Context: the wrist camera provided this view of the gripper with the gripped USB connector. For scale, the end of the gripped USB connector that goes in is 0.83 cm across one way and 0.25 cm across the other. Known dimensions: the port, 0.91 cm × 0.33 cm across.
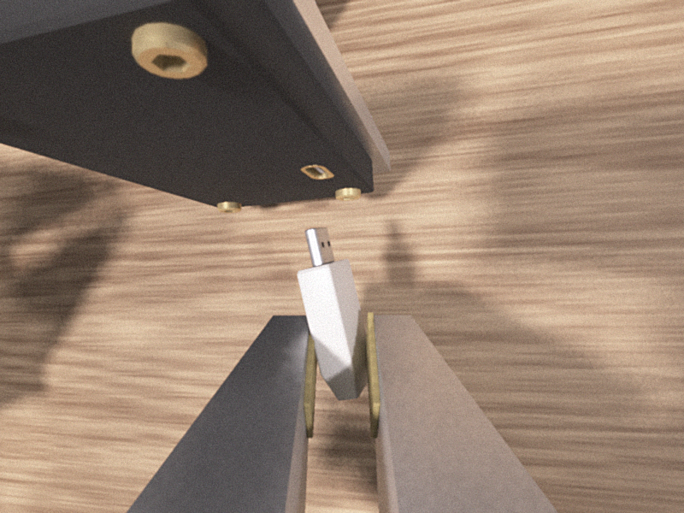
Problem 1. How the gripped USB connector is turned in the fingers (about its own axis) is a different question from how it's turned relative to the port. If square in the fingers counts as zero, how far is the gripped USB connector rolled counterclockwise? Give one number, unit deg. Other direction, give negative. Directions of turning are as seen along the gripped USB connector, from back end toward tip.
17
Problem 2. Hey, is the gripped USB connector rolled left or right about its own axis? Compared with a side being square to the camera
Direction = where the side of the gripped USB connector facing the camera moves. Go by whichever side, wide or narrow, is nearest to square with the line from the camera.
Left
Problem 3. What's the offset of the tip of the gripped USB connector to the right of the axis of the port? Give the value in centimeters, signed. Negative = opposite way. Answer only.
-0.10
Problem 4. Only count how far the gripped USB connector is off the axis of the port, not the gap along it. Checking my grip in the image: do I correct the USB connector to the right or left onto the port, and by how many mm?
Right, 1.0 mm
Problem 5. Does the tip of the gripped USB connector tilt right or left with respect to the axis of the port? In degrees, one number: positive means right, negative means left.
-10
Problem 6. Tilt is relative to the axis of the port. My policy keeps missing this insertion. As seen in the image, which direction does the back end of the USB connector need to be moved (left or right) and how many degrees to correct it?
Left, 10 degrees
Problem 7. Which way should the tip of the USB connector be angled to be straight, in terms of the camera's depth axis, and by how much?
Away from the camera, 4°
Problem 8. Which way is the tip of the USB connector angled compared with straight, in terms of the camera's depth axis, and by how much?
Toward the camera, 4°
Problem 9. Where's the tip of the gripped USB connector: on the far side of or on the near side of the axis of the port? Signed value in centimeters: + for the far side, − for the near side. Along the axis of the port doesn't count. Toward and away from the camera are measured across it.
-0.30
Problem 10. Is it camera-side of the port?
Yes.
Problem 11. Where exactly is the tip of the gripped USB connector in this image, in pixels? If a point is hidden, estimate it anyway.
[316, 228]
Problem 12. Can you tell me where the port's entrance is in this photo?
[317, 172]
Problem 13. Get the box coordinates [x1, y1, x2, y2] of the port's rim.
[305, 166, 330, 177]
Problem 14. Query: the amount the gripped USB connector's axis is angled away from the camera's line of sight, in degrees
86 degrees
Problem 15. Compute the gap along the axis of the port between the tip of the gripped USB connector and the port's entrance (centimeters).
1.16 cm
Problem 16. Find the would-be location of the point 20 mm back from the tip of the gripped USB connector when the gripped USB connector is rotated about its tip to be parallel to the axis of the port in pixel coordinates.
[321, 334]
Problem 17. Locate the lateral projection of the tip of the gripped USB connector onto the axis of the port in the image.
[321, 230]
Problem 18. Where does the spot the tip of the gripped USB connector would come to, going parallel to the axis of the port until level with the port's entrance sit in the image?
[312, 168]
